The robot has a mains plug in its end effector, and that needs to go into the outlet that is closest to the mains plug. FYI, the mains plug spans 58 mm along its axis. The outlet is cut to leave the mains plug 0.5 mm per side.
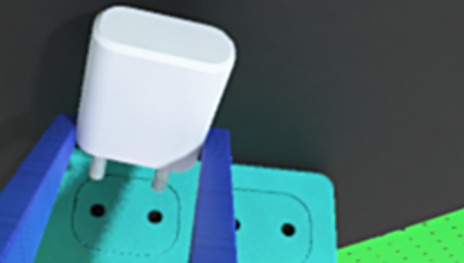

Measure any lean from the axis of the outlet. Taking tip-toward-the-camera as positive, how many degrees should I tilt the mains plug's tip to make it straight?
-8 degrees

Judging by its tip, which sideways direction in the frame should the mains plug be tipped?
Right

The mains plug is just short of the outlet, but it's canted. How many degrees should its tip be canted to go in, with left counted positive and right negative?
-7°
